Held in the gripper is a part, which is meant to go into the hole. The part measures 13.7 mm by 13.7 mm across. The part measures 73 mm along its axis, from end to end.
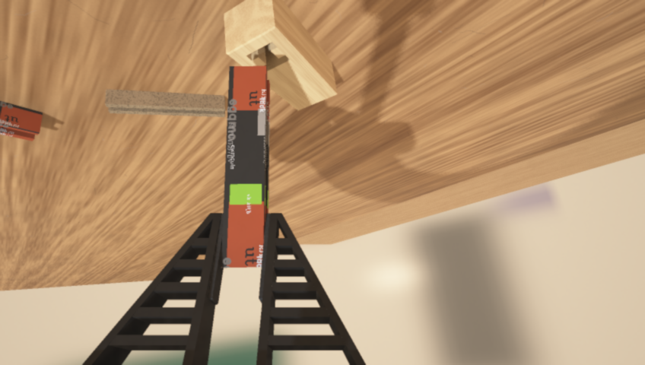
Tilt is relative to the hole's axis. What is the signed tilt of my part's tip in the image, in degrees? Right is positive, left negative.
5.9°
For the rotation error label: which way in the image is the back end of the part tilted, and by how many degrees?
Left, 5.9°
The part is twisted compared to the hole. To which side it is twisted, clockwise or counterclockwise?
Clockwise
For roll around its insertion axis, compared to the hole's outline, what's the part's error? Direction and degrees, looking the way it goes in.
Clockwise 29.4°
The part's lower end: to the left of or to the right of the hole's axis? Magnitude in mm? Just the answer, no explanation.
Left, 8.0 mm
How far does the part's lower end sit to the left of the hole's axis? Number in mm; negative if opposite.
8.0
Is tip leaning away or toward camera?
toward
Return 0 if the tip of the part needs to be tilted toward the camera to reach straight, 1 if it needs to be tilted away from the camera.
1
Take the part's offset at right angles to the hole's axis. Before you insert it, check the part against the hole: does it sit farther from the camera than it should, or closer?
Closer
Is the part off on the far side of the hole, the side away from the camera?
No
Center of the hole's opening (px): (268,57)
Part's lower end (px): (250,75)
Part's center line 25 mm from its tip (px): (249,135)
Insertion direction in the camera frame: [-0.13, -0.94, 0.32]
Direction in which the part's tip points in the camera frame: [-0.02, -0.98, 0.21]
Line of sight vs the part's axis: 59.9 degrees
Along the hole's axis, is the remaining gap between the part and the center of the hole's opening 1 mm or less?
No
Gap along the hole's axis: 17.6 mm
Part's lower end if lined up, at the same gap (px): (272,91)
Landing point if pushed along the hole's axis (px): (247,39)
